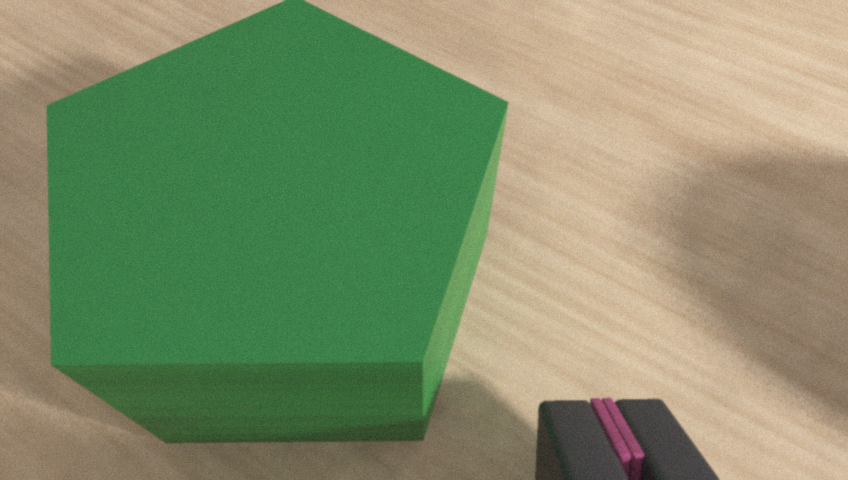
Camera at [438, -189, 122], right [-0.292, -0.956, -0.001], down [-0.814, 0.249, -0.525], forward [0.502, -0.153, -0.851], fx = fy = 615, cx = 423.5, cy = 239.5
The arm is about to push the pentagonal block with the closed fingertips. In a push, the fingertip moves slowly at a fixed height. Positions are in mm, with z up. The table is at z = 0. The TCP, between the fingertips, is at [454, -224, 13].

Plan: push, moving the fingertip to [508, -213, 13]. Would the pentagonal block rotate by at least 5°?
Yes.

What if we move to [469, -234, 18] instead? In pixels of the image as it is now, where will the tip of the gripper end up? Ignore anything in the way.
[616, 338]

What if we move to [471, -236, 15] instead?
[612, 334]
